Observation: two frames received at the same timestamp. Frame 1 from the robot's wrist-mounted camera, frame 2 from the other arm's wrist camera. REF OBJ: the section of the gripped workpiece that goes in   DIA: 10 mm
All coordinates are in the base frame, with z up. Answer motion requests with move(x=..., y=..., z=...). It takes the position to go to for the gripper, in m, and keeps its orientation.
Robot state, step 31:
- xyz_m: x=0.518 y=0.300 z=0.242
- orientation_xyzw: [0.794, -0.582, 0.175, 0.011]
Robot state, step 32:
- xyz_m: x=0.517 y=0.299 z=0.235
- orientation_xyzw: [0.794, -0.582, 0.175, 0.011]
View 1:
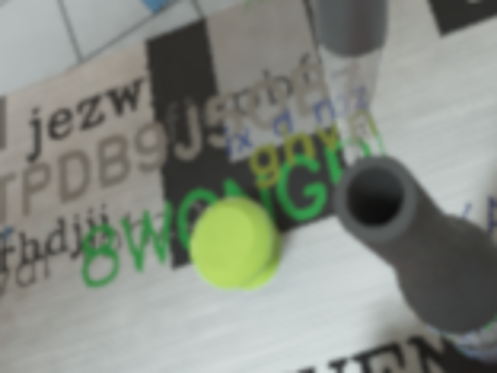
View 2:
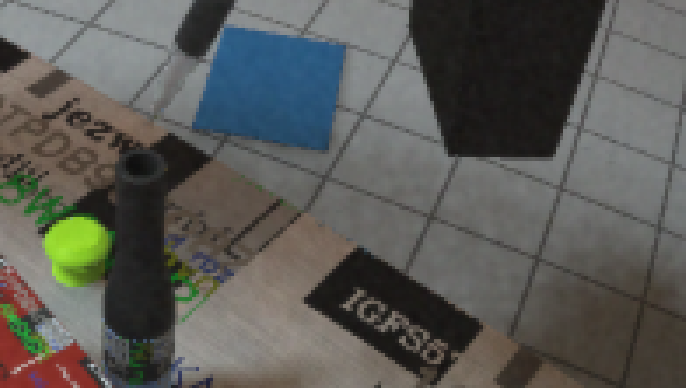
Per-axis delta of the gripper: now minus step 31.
x=-0.001 y=-0.001 z=-0.007
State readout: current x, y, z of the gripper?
x=0.517 y=0.299 z=0.235
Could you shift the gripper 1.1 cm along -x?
move(x=0.506, y=0.299, z=0.235)
